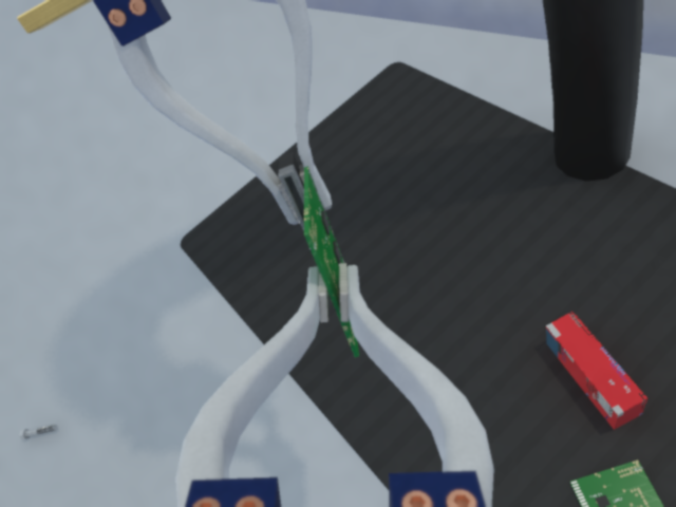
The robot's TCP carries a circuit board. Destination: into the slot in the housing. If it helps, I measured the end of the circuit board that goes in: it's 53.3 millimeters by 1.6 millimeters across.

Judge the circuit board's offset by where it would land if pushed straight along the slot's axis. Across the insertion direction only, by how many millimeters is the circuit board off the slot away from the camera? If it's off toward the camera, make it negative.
-5.5 mm
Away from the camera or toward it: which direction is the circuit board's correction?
Away from the camera.
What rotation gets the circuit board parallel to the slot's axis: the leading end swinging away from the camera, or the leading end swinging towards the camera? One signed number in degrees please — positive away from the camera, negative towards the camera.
5.8
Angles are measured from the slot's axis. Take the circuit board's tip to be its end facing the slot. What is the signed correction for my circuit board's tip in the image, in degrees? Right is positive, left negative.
-1.7°
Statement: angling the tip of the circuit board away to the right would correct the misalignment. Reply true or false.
false
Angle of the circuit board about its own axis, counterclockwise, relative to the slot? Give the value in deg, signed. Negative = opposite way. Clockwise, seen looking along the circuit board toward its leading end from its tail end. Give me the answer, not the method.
-3.1
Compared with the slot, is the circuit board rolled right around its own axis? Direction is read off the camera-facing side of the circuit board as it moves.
yes
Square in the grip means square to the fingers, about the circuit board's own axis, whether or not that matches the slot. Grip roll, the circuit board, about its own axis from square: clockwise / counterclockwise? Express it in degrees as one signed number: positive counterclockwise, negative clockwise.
15.1
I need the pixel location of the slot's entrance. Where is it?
[314, 236]
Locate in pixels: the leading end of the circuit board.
[328, 225]
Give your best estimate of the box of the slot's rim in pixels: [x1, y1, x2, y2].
[283, 175, 341, 291]
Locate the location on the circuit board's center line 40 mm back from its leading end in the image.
[333, 287]
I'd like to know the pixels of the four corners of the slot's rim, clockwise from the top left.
[283, 178], [290, 175], [341, 288], [335, 291]
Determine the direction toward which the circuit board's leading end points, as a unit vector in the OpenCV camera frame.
[-0.04, -0.55, 0.83]
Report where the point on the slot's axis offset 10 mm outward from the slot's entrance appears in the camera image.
[315, 248]
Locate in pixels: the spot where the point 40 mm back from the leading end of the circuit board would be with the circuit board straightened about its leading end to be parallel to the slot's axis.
[335, 277]
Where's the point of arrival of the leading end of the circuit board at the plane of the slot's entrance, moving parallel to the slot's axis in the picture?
[328, 222]
